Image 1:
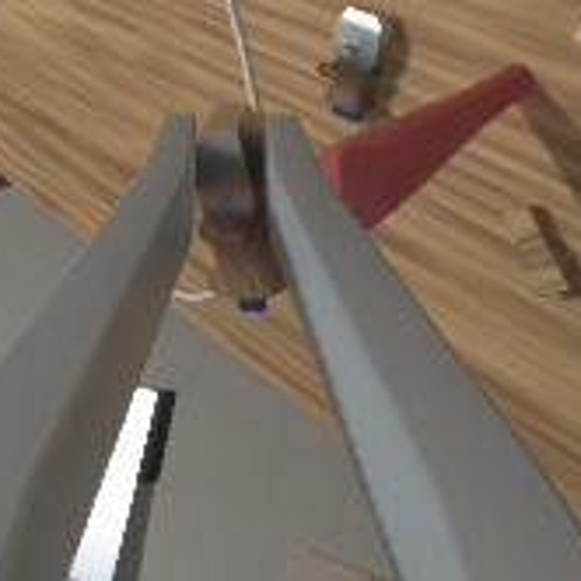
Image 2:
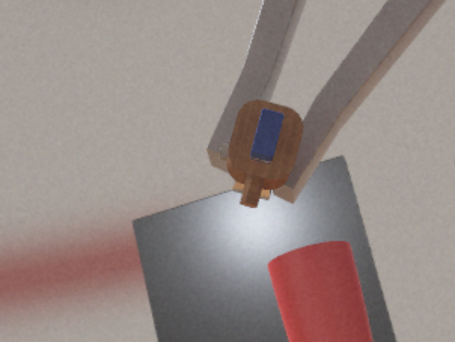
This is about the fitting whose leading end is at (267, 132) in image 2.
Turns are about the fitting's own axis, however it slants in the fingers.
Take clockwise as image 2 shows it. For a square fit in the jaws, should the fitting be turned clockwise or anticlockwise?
clockwise
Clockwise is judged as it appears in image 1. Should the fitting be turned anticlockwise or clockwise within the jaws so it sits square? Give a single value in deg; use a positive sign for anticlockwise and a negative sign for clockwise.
+12.7
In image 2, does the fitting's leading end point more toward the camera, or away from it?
toward
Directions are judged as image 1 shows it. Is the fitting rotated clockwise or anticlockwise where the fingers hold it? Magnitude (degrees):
clockwise, 12.7°
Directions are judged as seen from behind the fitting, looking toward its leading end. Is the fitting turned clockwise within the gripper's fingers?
yes
